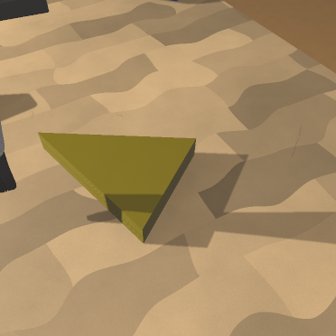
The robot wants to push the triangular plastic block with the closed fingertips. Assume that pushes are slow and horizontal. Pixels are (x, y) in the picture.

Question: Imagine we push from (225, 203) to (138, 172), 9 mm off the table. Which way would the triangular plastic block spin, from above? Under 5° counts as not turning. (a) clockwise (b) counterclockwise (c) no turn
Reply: c
